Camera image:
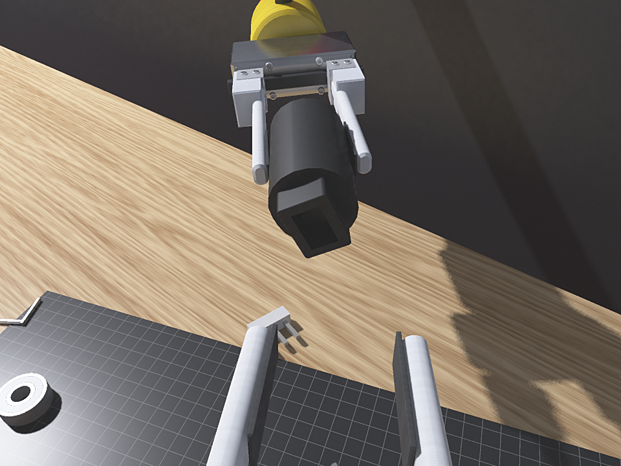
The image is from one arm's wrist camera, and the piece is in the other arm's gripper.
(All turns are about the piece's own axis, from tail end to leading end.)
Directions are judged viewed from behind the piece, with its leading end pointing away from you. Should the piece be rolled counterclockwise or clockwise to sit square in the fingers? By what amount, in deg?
Counterclockwise, 19.9°
